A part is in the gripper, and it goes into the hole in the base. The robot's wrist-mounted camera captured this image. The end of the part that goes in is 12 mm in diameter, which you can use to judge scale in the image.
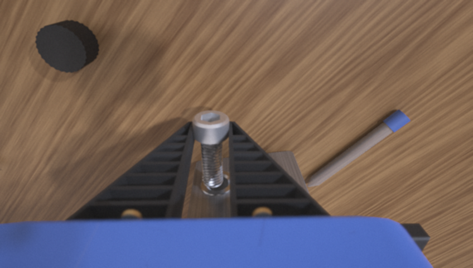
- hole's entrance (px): x=218, y=182
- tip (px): x=212, y=181
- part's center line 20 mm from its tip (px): x=211, y=153
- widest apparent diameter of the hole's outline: 21 px
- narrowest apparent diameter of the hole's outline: 14 px
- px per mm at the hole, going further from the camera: 1.1
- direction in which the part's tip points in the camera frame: [-0.02, 0.86, 0.51]
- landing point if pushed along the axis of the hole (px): x=213, y=185
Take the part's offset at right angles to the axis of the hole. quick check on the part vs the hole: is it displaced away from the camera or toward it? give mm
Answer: toward the camera, 2.6 mm
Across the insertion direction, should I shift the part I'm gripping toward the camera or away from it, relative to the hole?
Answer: I should shift it away from the camera.
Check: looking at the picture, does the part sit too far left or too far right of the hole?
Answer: Too far left
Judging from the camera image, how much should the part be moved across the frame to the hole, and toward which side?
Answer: 2.9 mm toward the right
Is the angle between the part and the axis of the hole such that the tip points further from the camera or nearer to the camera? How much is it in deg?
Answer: 0°
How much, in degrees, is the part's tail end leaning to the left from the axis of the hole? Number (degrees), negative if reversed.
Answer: -7
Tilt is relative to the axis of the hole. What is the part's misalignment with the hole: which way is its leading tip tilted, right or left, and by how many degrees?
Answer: Left, 7 degrees
